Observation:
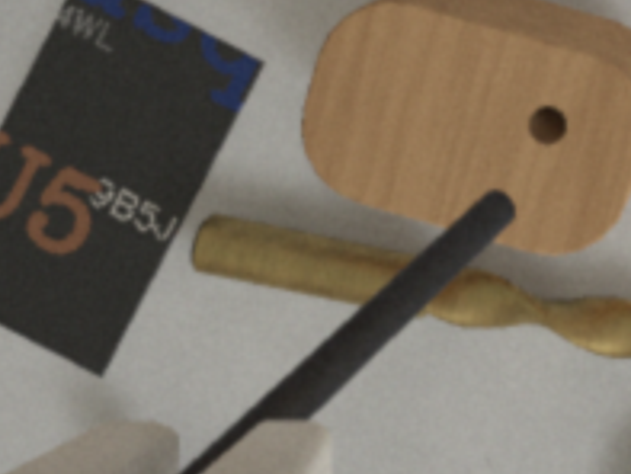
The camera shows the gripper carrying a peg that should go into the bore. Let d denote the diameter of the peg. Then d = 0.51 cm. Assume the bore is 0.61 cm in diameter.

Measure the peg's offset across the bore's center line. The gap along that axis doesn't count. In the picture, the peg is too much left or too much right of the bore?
Too much right
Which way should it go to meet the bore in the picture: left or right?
Left
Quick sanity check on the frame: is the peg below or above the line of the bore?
Below
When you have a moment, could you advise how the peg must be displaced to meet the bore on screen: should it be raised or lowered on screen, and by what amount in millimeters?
Raised, 0.9 mm
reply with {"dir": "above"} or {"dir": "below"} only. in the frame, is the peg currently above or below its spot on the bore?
{"dir": "below"}
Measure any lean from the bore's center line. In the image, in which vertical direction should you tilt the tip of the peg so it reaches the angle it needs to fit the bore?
Down
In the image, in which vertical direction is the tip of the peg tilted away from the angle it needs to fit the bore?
Up
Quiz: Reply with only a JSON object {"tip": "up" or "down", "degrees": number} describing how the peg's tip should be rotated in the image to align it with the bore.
{"tip": "down", "degrees": 13}
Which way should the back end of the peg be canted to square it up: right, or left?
It should be canted right.
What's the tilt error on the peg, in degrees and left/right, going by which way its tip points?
18° right
